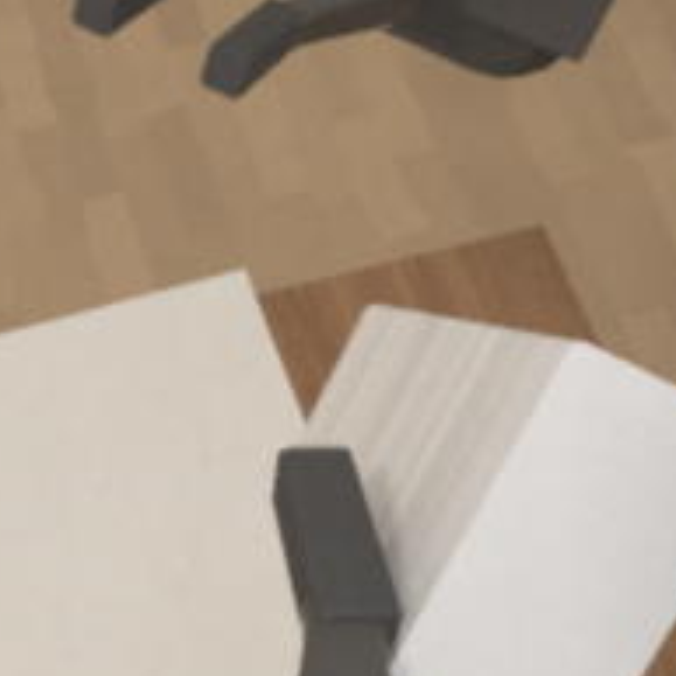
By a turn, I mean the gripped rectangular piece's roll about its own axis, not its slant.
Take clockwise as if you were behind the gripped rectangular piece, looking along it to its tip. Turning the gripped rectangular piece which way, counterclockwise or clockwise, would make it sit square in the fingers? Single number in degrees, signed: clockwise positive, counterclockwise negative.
-26
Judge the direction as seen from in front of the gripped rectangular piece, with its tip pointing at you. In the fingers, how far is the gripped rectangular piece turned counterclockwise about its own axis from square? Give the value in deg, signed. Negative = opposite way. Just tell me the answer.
+26
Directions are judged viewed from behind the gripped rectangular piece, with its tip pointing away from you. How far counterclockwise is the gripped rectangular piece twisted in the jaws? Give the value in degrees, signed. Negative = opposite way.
-26
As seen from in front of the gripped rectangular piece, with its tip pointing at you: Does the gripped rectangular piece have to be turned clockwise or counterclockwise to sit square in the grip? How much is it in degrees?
Clockwise, 26°
